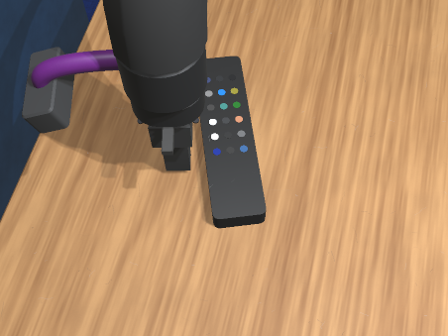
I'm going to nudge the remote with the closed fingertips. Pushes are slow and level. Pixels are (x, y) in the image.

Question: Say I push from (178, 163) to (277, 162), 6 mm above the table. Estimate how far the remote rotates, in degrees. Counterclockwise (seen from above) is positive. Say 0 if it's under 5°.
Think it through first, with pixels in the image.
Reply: In the image, it goes mostly right.
The center of mass is at (227, 137).
The push's line passes below the center of mass.
Pushing right, below the center of mass, turns it counterclockwise.
Answer: 44
